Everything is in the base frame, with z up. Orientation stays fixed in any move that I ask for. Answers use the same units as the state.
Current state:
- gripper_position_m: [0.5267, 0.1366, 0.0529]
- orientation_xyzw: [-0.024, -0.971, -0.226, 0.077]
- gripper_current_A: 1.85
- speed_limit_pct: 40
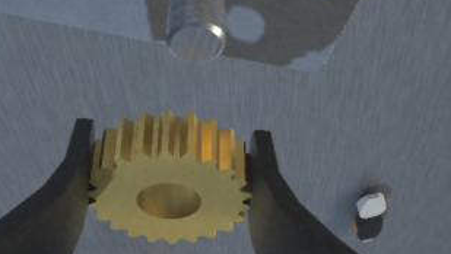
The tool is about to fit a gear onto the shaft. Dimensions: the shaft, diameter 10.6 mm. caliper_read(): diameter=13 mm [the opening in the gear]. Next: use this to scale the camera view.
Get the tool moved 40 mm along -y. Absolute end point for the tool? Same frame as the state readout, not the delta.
[0.5267, 0.0966, 0.0529]
